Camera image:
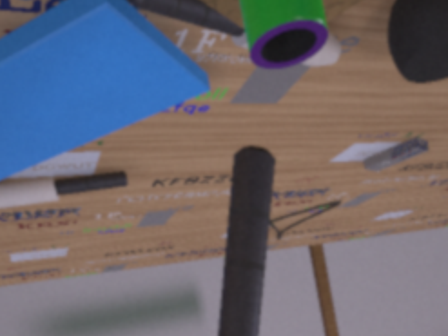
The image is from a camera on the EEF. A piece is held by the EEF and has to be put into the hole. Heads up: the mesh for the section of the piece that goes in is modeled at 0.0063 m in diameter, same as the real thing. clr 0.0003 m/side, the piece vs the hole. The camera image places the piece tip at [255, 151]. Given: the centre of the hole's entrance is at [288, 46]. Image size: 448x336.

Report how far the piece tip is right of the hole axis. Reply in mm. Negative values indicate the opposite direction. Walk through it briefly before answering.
Tip at [255, 151], hole at [288, 46]
Gap along the axis ≈ 7.2 mm
Pushed straight in, it lands at [245, 101]
Its miss has a component of 52.1 px left
Scale that way ≈ 7.5 px/mm
Offset = 52.1 / 7.5 = 6.9 mm
Final answer: -6.9
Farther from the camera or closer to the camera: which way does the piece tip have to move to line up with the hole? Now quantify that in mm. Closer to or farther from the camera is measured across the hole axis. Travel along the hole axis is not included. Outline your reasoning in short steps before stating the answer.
Tip at [255, 151], hole at [288, 46]
Gap along the axis ≈ 7.2 mm
Pushed straight in, it lands at [245, 101]
Its miss has a component of 41.3 px farther from the camera
Scale that way ≈ 3.65 px/mm
Offset = 41.3 / 3.65 = 11.3 mm
Final answer: 11.3 mm closer
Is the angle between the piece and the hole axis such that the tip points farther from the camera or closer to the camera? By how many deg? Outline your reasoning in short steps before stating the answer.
If it were straight, the piece would be seen about 72° from end-on
It's seen about 70° from end-on
Its back end leans 72 - 70 = 2° closer to the camera, so its tip points farther from the camera
Final answer: 2° farther
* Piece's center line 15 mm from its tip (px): [245, 253]
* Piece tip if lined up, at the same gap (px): [299, 107]
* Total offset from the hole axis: 13.3 mm
